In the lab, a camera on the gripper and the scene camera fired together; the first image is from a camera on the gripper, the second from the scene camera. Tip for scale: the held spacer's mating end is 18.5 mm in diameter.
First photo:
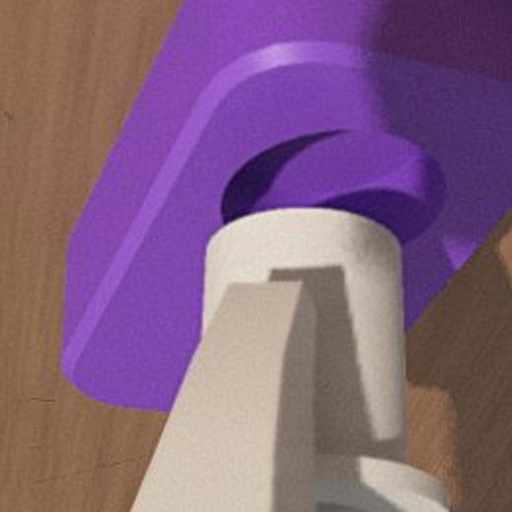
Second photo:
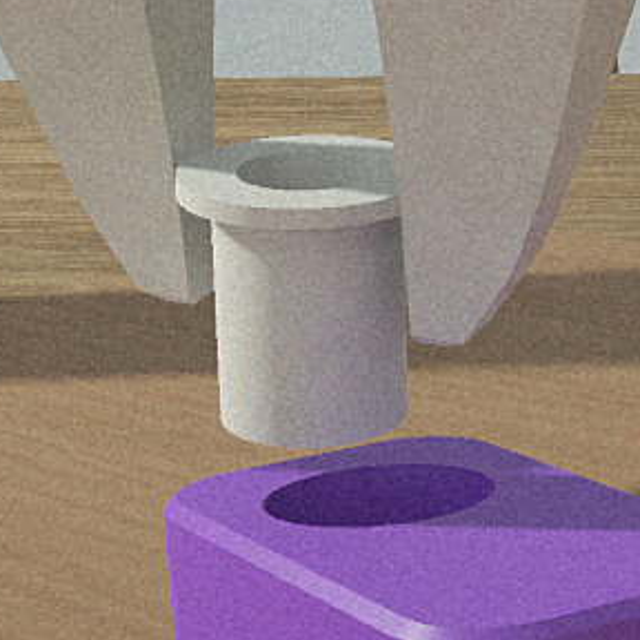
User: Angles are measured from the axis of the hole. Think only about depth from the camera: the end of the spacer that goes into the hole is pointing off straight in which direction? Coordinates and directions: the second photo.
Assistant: Away from the camera
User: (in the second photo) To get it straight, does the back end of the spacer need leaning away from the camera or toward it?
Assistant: Away from the camera
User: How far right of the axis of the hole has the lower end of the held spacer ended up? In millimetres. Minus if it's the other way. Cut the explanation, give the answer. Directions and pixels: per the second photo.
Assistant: -5.8
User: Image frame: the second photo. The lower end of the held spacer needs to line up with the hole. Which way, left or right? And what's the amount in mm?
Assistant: 5.8 mm right
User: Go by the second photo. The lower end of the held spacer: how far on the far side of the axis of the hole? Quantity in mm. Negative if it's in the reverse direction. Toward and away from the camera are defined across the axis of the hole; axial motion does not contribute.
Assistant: 0.0
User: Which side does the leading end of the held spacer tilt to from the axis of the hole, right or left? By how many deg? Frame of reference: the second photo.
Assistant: 2° left
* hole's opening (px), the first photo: (334, 202)
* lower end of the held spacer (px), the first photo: (304, 254)
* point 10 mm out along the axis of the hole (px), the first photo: (344, 285)
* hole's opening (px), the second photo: (379, 494)
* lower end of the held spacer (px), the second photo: (314, 412)
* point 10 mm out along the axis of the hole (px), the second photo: (372, 398)
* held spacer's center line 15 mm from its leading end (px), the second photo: (309, 270)
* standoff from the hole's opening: 9.0 mm
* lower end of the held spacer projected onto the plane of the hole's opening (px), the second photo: (321, 499)
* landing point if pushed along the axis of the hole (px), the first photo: (296, 179)
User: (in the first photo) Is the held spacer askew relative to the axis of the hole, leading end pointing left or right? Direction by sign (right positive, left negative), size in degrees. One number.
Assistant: 5
